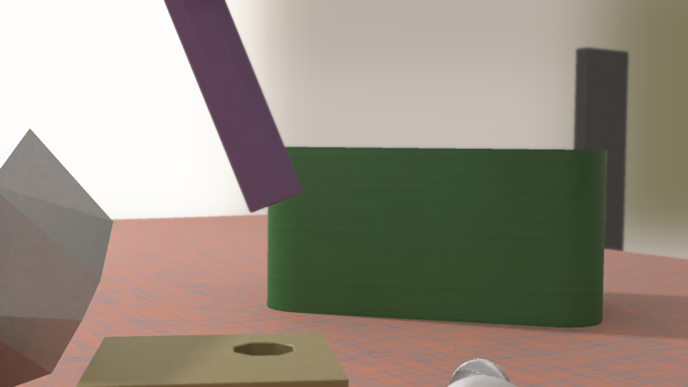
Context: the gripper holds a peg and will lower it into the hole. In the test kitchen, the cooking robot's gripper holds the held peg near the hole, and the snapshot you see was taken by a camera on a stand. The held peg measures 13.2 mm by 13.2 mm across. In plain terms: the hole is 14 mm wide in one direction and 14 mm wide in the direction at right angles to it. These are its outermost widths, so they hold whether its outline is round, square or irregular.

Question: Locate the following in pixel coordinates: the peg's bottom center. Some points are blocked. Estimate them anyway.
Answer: [276, 203]

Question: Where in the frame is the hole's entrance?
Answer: [264, 348]

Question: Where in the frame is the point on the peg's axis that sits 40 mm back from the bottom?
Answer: [212, 44]

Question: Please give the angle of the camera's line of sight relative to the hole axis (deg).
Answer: 77°

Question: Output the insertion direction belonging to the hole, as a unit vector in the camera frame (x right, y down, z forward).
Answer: [-0.01, 1.00, 0.05]

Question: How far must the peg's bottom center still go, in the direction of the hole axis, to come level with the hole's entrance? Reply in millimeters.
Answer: 34.5 mm

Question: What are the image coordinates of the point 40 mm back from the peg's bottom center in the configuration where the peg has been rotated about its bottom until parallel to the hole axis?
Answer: [277, 31]

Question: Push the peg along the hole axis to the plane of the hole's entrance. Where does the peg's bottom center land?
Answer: [275, 348]

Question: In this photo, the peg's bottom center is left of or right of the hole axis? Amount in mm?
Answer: right, 2.7 mm

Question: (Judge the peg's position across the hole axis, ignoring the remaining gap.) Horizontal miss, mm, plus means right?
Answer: 2.7 mm

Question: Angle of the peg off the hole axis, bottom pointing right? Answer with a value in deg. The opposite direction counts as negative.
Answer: 22

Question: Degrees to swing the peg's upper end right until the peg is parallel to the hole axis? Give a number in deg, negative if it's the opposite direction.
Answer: 22
